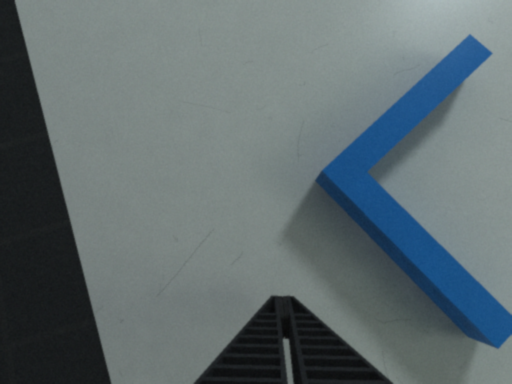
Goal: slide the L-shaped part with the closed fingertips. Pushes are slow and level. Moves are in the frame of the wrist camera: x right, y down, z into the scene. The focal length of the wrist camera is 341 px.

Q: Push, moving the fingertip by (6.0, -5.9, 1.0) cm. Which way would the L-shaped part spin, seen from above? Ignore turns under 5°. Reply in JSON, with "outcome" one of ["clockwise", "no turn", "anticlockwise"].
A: {"outcome": "no turn"}
